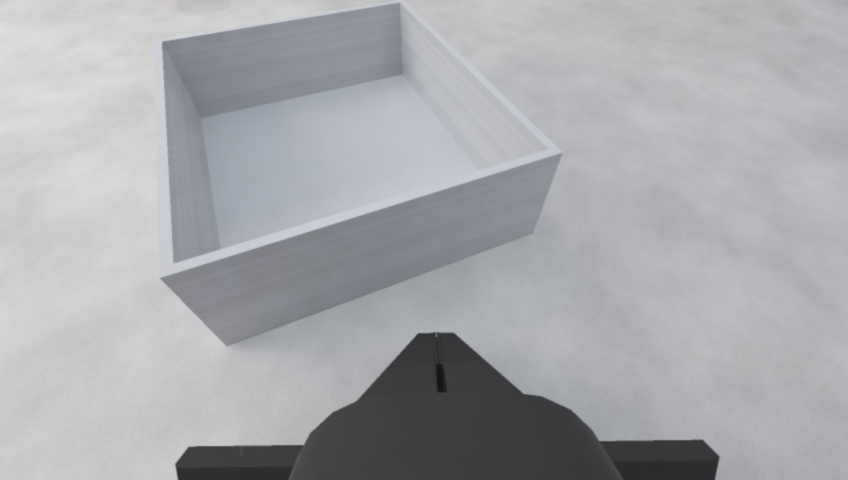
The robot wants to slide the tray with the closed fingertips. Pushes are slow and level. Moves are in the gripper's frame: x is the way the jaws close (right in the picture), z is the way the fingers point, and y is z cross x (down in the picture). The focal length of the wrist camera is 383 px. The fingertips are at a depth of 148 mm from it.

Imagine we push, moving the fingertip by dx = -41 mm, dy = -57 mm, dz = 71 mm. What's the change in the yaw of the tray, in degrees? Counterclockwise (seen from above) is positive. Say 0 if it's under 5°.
0

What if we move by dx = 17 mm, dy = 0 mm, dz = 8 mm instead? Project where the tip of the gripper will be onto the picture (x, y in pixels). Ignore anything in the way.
(476, 340)
